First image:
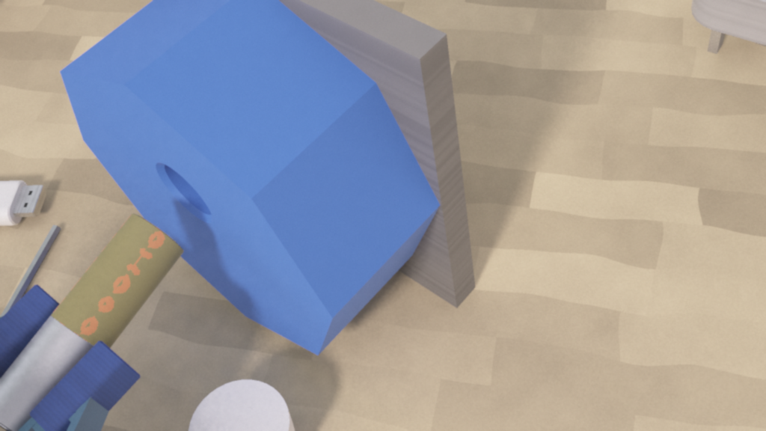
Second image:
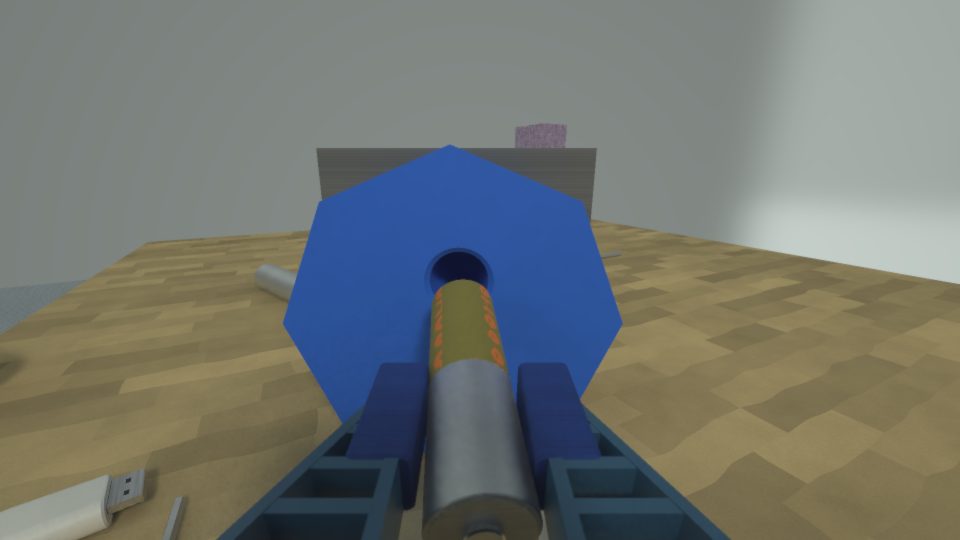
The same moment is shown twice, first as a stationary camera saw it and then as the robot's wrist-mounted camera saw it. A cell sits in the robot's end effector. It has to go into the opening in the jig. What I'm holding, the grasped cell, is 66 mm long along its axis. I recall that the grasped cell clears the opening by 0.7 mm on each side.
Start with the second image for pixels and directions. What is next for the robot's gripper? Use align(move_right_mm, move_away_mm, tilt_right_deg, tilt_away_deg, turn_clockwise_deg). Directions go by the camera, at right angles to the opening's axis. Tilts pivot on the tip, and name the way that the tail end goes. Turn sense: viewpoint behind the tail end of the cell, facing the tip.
align(-1.8, -3.4, -5, -10, 0)
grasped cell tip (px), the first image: (158, 231)
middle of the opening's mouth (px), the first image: (184, 193)
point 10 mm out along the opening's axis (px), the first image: (158, 216)
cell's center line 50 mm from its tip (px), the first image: (45, 377)
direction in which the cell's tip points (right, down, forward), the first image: [0.55, -0.79, 0.26]
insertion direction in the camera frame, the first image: [0.65, -0.66, 0.38]
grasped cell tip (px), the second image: (462, 305)
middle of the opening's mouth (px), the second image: (458, 281)
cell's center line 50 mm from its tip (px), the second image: (475, 448)
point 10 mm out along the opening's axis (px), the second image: (457, 291)
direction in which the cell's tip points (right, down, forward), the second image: [-0.08, -0.45, 0.89]
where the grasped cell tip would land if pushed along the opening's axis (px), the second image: (463, 291)
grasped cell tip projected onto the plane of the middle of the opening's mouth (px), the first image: (191, 202)
